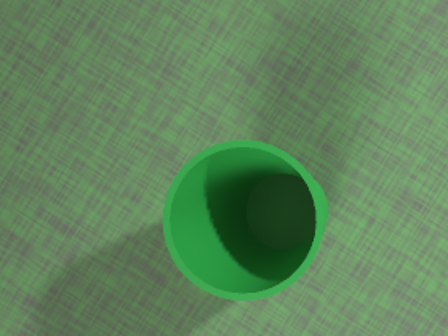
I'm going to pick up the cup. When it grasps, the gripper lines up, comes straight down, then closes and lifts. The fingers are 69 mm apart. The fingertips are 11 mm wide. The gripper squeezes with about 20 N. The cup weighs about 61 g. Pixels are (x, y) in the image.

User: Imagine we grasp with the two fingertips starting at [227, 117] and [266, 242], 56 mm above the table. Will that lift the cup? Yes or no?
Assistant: Yes
